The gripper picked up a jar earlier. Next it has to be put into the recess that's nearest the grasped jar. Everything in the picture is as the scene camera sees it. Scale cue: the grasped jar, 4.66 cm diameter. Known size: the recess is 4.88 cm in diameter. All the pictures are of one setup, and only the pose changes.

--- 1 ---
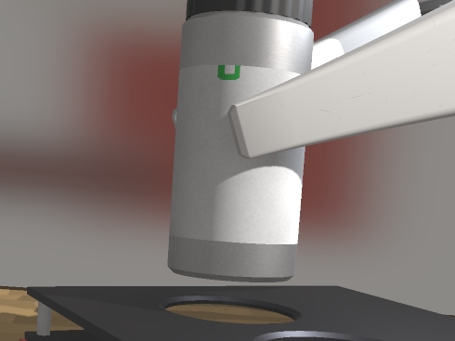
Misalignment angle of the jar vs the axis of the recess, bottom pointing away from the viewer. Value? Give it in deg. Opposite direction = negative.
-2

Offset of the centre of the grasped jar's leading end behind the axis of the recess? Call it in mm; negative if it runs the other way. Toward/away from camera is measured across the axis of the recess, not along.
+0.3

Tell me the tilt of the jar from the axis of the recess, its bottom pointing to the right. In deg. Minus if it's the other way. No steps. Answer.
+1

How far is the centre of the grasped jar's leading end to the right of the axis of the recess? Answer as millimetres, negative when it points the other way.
-0.9
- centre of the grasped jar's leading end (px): x=230, y=274

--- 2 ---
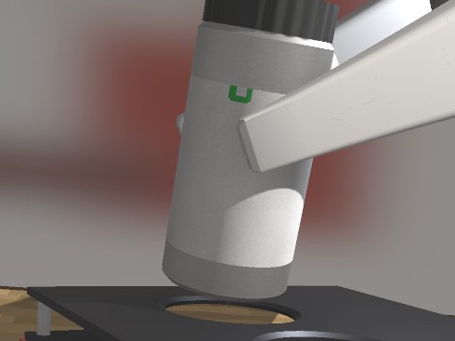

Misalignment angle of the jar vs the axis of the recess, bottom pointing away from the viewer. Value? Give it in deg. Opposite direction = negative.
+9

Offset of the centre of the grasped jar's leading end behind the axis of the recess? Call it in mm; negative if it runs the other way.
+2.7

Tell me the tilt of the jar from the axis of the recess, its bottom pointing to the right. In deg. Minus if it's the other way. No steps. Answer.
-5

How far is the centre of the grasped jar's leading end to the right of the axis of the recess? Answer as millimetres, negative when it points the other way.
-3.4
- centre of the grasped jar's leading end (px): x=223, y=281

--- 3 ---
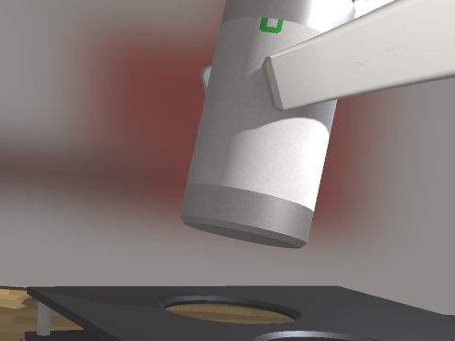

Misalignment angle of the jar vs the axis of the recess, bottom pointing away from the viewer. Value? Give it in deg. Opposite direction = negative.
-9

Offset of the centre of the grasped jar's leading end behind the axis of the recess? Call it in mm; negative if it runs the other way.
-2.5

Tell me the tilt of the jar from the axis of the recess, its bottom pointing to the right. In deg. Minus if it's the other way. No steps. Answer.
-7

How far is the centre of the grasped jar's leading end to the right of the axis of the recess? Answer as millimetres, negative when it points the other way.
+1.9
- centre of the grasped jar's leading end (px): x=242, y=235

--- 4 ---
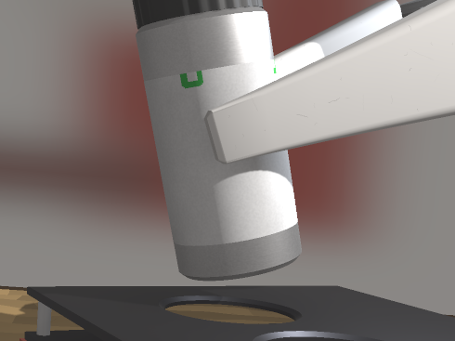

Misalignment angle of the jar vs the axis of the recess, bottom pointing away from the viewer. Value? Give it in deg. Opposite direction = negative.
+6

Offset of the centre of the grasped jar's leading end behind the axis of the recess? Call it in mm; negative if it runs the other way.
+7.8

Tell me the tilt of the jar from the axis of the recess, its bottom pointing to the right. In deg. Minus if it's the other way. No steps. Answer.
+14

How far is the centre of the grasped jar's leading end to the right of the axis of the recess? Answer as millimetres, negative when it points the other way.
+2.4
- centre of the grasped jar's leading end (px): x=240, y=264

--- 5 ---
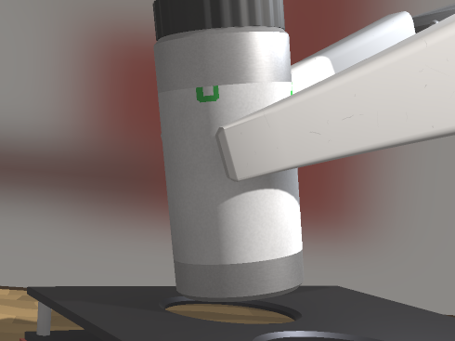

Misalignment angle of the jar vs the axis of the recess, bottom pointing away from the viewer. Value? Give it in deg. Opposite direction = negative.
+3

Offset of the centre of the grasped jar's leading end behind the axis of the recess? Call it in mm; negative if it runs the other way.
-1.3

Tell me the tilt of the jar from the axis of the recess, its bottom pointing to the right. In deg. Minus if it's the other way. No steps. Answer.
+9

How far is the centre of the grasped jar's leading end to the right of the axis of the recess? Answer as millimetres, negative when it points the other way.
+3.1
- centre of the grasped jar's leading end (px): x=240, y=288

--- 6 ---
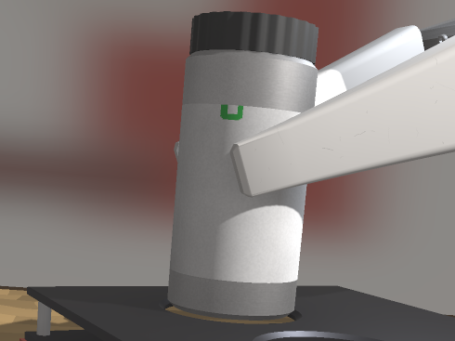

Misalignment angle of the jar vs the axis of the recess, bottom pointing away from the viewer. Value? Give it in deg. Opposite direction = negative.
0

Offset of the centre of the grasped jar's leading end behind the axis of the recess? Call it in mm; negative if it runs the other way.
0.0

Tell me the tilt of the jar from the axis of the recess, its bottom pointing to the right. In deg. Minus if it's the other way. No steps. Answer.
0

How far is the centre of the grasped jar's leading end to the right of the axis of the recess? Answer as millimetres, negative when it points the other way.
0.0
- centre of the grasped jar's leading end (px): x=230, y=308
